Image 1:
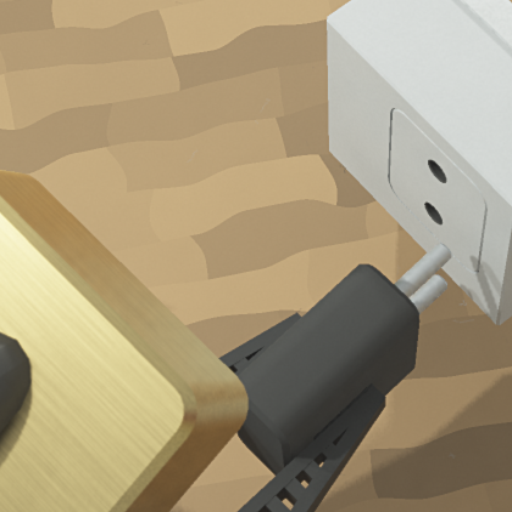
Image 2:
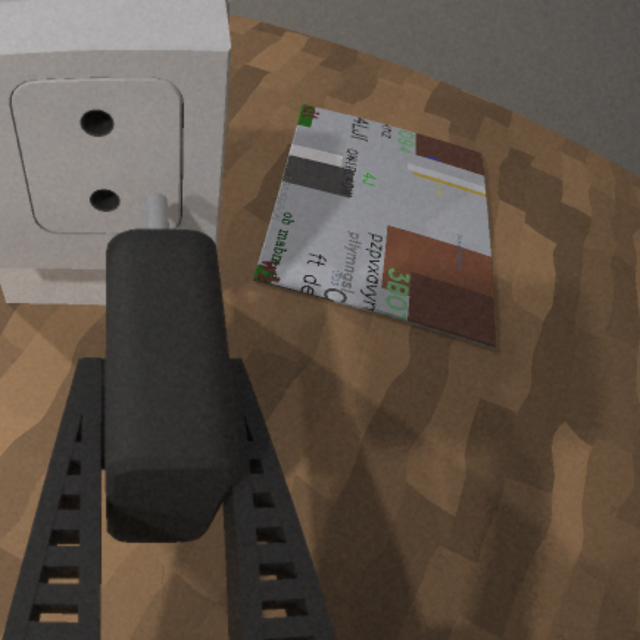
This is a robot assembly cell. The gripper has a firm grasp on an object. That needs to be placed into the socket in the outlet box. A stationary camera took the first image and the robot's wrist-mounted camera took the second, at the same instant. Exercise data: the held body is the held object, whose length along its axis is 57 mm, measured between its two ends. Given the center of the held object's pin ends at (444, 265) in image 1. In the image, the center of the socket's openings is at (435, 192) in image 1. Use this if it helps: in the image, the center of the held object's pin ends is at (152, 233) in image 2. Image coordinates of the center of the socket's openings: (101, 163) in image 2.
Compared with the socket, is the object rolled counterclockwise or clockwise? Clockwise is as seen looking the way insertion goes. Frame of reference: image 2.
clockwise
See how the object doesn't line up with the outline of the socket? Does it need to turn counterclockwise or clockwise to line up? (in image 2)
counterclockwise
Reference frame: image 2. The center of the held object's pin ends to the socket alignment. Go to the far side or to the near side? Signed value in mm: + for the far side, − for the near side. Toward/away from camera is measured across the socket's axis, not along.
-12.0
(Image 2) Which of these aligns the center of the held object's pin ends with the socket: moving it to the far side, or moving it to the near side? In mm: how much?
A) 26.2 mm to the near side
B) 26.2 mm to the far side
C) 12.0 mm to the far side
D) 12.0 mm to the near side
D
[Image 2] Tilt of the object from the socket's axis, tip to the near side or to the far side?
near side
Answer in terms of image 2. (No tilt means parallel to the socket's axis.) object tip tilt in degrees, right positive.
-5
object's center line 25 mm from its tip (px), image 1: (363, 340)
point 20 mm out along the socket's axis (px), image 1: (364, 244)
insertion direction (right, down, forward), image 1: [0.78, -0.56, 0.26]
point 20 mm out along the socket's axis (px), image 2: (89, 235)
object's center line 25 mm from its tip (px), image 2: (157, 338)
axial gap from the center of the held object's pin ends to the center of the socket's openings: 5.2 mm
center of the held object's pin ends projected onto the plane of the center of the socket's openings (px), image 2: (153, 215)
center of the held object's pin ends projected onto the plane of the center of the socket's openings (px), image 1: (461, 251)
